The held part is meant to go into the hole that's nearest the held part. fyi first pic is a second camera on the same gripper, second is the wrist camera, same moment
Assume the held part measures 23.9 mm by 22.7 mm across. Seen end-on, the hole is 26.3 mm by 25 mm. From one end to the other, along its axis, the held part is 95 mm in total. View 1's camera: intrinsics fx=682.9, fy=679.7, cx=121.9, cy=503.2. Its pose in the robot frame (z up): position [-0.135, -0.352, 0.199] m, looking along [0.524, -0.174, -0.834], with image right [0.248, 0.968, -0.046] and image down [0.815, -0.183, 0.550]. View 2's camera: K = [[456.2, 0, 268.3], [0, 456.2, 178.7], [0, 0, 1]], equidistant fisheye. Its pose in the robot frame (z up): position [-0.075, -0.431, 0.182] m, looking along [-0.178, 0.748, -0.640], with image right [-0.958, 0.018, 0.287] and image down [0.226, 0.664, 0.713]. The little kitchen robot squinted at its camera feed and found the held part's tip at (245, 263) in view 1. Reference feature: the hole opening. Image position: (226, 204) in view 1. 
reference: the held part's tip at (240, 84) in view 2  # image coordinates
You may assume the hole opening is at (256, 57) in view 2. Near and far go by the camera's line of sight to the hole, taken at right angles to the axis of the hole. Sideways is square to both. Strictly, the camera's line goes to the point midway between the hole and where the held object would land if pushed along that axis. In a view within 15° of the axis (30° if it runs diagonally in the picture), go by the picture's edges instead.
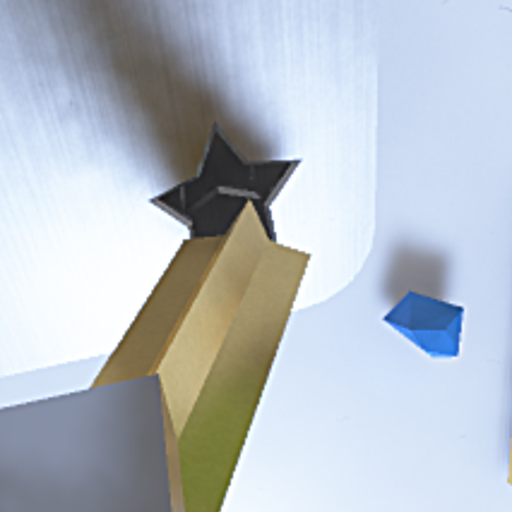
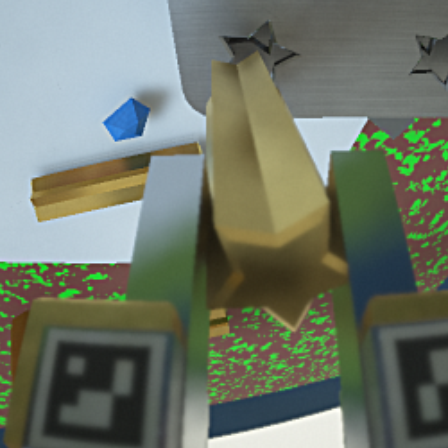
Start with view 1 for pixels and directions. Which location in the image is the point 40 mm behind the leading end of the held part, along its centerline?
(186, 386)
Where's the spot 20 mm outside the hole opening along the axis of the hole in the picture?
(240, 255)
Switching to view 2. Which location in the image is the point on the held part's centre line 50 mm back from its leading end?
(254, 146)
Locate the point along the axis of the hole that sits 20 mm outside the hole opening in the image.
(256, 92)
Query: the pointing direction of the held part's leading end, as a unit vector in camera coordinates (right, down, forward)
[-0.12, -0.47, 0.88]
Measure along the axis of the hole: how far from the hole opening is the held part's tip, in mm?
14 mm
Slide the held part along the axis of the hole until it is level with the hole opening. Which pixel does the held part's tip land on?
(241, 60)
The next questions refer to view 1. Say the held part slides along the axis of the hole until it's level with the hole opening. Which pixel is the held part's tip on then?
(236, 228)
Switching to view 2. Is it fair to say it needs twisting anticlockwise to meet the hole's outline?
Yes
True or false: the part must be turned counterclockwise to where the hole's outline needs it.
True
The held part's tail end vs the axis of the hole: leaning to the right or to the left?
Right
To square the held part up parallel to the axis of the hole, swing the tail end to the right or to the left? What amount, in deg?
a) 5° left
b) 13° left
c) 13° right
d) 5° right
a
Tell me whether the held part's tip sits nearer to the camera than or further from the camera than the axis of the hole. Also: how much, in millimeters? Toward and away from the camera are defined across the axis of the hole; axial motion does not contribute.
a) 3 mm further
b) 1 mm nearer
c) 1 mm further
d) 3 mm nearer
c
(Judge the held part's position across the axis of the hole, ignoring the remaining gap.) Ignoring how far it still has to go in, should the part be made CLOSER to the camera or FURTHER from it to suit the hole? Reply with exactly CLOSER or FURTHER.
CLOSER
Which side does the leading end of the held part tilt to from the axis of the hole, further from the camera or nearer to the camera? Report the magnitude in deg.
Further, 21°
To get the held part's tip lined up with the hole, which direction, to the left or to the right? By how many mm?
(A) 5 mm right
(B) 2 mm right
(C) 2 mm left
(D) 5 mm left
A
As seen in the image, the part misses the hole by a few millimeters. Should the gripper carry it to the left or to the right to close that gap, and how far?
To the right, 5 mm
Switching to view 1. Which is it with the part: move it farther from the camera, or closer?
Move it closer to the camera, 5 mm.
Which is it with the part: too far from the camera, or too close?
Too far from the camera, 5 mm.
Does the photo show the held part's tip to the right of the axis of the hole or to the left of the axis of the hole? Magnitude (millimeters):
0 mm
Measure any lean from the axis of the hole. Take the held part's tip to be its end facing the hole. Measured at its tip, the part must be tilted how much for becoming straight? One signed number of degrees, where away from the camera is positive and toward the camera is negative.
-9°
